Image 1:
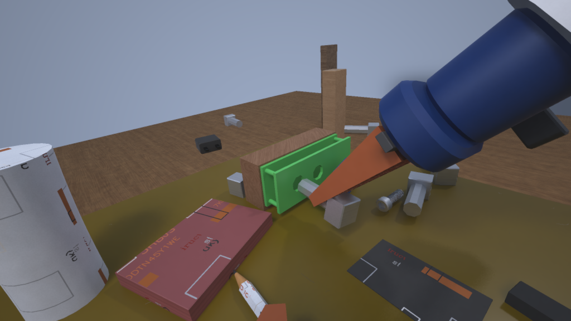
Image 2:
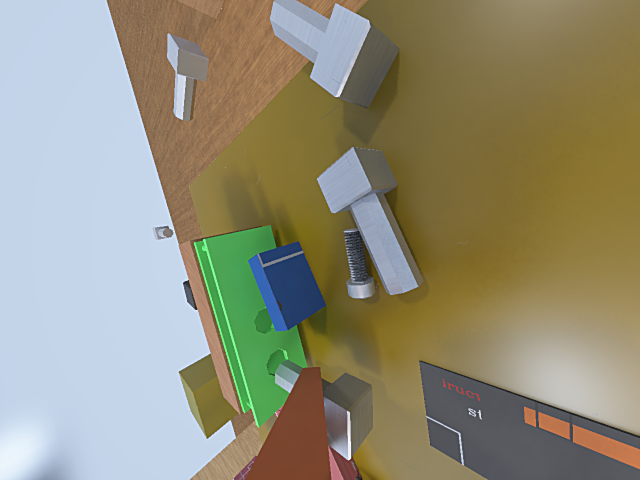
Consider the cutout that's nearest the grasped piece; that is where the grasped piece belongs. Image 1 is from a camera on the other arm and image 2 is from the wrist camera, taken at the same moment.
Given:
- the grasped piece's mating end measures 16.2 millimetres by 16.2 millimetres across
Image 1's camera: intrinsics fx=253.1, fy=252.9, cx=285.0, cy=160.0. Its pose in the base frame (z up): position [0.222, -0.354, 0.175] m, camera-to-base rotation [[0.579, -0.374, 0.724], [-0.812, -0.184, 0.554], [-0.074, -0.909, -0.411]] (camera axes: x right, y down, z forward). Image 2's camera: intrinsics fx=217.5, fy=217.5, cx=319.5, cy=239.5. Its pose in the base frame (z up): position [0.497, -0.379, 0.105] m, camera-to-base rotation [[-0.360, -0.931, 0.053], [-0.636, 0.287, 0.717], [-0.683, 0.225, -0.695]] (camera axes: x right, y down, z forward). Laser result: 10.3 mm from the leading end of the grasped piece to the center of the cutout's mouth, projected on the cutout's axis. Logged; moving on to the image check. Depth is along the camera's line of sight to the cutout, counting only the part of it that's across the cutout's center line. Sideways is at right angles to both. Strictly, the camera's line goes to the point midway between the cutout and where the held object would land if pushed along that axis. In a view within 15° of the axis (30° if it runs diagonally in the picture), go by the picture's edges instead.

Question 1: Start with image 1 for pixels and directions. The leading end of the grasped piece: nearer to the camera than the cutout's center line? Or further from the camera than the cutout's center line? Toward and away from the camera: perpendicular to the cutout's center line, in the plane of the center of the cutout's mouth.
Nearer
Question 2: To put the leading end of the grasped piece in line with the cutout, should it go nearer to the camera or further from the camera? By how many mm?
Further, 3.9 mm
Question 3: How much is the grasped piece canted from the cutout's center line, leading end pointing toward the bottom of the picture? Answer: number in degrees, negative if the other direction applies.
-6.2
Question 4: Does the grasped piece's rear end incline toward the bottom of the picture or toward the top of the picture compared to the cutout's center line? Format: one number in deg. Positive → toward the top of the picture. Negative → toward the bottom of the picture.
-6.2
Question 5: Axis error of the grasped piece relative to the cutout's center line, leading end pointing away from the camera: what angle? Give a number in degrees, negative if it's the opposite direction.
+3.0
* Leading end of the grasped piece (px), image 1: [303, 185]
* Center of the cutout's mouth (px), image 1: [298, 183]
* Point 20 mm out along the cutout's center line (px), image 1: [312, 189]
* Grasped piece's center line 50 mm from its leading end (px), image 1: [337, 206]
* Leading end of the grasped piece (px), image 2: [284, 372]
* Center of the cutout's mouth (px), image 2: [277, 362]
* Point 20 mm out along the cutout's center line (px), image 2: [293, 370]
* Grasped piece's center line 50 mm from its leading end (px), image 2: [339, 406]
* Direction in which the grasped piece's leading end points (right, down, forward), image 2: [-0.75, 0.01, 0.66]
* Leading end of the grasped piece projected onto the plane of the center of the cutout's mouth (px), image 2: [276, 368]
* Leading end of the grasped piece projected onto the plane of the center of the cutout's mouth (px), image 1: [296, 182]
